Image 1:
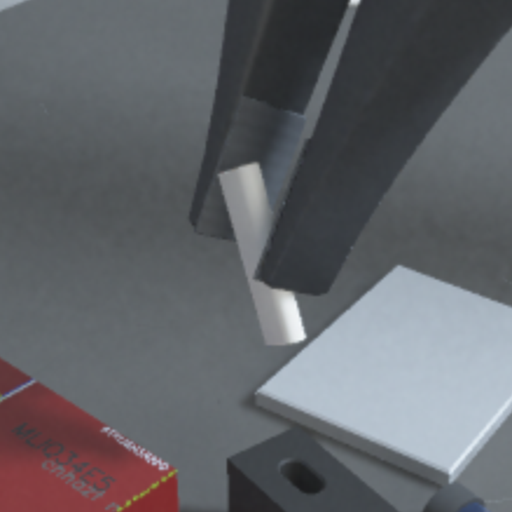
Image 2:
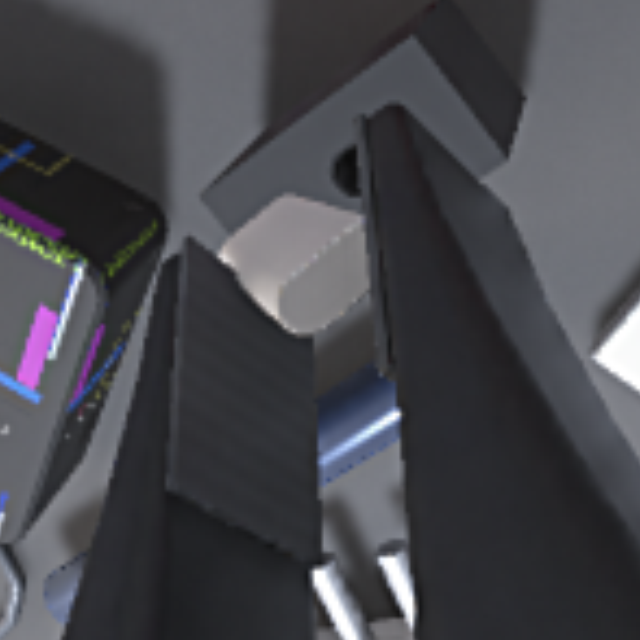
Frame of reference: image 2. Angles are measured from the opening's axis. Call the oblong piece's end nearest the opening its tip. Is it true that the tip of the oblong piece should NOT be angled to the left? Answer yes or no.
yes
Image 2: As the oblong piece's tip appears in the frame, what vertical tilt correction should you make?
Tip tilted up
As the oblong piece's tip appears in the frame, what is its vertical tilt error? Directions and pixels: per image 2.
Tip tilted down
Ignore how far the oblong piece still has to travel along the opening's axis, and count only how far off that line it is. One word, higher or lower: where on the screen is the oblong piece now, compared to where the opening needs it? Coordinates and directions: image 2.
higher
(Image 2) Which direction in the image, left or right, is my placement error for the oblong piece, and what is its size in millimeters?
Left, 3 mm
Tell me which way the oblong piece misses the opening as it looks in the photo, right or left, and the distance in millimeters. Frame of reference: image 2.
Left, 3 millimeters
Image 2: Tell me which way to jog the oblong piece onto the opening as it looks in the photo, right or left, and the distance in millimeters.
Right, 3 millimeters
